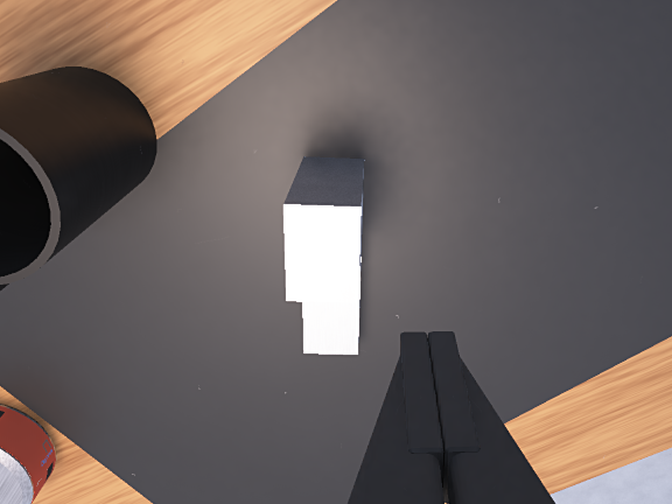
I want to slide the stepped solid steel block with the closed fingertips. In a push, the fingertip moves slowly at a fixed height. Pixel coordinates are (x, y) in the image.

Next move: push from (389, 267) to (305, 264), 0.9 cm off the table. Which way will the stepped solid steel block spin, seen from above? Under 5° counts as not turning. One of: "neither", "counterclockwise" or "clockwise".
clockwise
